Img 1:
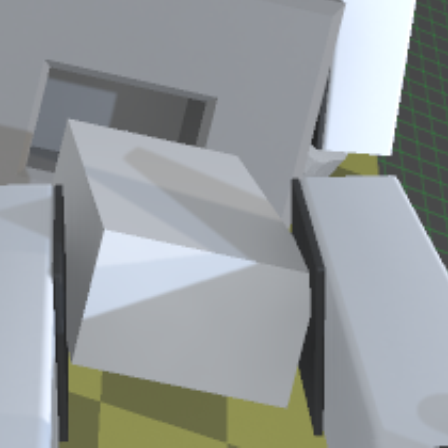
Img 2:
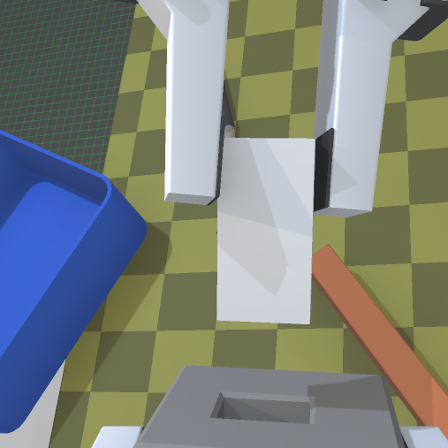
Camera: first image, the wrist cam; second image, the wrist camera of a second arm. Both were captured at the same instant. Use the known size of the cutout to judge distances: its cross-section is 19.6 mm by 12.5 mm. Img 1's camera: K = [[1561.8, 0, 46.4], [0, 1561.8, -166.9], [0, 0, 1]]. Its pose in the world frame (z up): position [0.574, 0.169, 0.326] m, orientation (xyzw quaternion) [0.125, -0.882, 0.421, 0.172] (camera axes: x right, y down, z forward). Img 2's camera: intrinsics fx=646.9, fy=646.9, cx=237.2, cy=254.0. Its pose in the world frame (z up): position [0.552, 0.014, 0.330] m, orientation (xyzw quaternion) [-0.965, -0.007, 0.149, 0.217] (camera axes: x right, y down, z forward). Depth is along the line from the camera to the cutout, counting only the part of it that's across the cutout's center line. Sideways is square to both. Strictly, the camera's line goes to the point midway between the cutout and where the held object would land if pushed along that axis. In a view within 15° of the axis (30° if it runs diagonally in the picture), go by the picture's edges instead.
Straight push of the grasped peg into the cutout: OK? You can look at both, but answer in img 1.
Yes. It's lined up and straight, so push it straight in.
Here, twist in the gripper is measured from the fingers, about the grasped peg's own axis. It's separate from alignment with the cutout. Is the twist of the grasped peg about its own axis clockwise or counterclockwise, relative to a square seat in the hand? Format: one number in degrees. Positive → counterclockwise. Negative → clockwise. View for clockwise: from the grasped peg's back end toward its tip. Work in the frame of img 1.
-15
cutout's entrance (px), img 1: (117, 136)
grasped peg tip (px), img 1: (139, 189)
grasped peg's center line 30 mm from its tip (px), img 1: (183, 290)
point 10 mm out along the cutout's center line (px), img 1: (127, 159)
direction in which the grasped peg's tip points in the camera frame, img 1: [-0.07, -0.07, 1.00]
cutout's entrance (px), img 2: (264, 406)
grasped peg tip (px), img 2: (265, 314)
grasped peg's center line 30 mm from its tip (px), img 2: (267, 172)
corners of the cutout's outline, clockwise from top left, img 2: (224, 393), (310, 398), (309, 421), (215, 416)
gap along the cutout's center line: 20.5 mm
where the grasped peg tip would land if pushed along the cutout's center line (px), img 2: (264, 406)
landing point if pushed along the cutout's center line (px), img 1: (117, 139)
